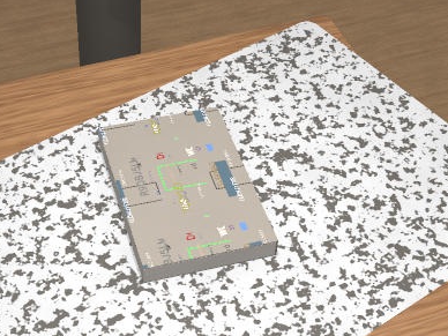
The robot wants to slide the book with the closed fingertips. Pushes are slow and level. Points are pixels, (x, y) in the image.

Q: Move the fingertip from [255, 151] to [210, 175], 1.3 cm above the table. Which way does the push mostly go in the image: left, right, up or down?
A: left

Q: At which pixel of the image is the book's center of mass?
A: [183, 188]

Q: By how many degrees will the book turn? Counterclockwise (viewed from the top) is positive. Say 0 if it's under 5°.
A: 0
